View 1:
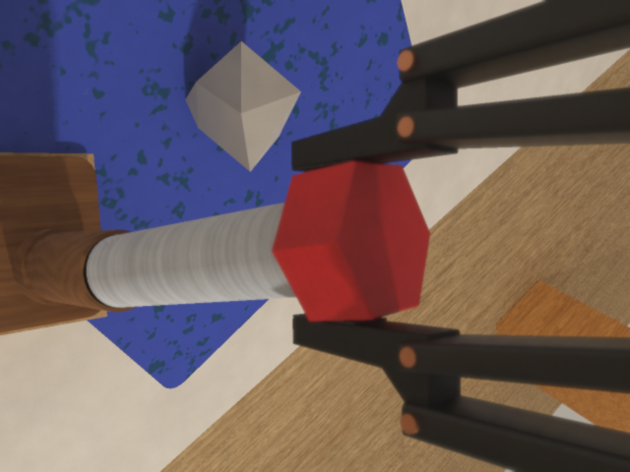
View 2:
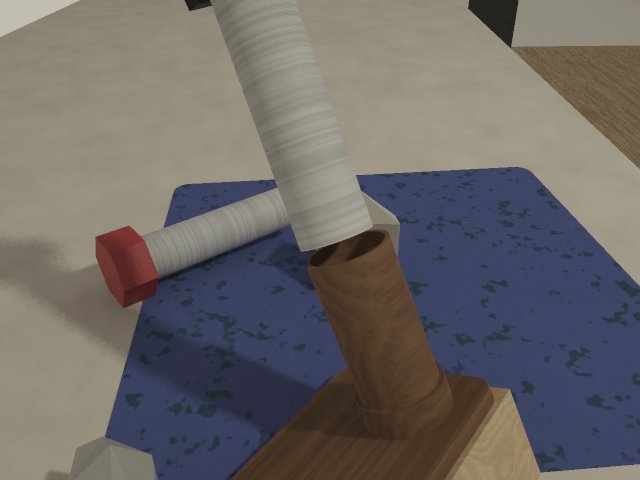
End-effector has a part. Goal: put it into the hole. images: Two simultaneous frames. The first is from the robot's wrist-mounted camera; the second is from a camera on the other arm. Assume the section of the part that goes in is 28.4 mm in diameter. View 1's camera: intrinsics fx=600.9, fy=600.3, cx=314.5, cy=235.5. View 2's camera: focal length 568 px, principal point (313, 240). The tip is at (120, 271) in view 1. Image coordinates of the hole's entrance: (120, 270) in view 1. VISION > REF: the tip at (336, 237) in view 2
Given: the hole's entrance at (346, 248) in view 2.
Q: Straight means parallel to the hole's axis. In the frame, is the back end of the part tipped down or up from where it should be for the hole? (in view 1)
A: up

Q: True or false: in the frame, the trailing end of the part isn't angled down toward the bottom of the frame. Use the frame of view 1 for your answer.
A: True

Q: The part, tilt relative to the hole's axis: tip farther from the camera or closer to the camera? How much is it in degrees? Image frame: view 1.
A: closer, 6°

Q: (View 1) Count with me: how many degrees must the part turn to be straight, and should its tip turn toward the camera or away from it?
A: 6 degrees, away from the camera.

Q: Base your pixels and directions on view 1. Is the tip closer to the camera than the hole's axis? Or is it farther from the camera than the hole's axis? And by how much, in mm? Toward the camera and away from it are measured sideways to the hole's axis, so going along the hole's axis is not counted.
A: closer, 3 mm

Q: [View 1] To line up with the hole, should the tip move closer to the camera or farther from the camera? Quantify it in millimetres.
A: farther, 3 mm
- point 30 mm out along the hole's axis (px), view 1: (156, 273)
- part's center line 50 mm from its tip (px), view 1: (202, 260)
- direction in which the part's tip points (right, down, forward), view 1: [-0.76, 0.11, 0.64]
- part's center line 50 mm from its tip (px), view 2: (290, 107)
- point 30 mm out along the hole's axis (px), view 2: (318, 174)
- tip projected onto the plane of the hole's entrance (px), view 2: (341, 251)
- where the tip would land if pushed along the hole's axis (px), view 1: (113, 270)

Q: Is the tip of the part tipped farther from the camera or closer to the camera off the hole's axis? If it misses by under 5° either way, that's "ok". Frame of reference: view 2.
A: closer

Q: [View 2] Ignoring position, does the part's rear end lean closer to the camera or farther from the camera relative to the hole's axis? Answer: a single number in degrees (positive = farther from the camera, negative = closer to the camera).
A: 9
